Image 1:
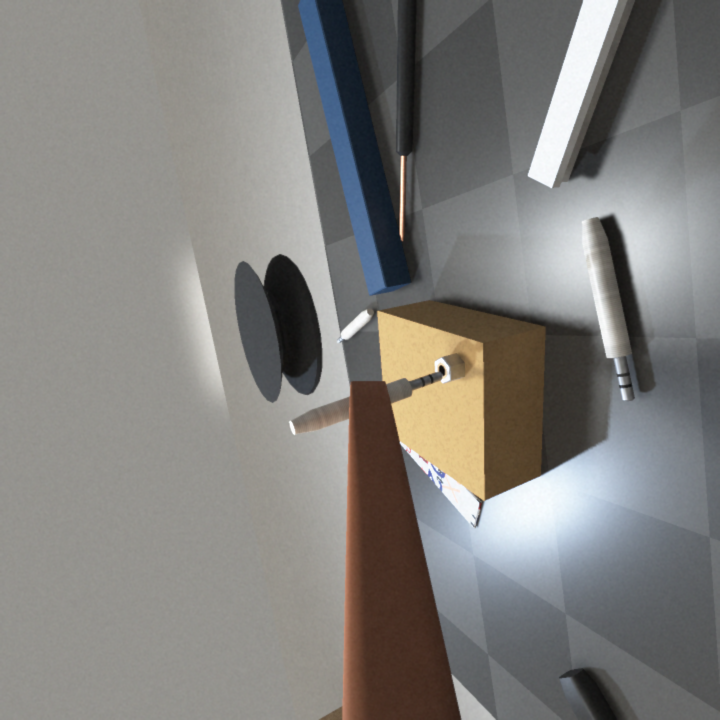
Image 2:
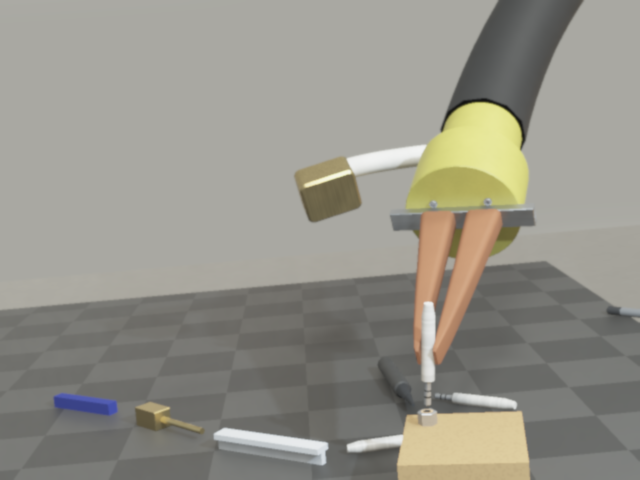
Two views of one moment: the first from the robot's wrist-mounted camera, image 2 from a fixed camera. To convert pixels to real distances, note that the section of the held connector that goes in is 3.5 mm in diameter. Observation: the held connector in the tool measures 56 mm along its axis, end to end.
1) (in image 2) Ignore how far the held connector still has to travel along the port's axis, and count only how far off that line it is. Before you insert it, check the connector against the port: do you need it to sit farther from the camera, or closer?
Closer

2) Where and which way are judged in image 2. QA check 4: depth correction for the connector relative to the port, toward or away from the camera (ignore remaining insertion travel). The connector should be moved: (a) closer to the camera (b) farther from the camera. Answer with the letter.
a

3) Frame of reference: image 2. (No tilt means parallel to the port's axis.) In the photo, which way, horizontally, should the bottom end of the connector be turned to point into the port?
Right

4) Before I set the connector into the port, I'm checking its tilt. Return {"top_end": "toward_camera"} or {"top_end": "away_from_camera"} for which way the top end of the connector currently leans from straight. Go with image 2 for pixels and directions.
{"top_end": "toward_camera"}

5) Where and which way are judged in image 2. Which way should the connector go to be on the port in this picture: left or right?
left

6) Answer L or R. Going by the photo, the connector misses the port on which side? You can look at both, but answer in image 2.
R
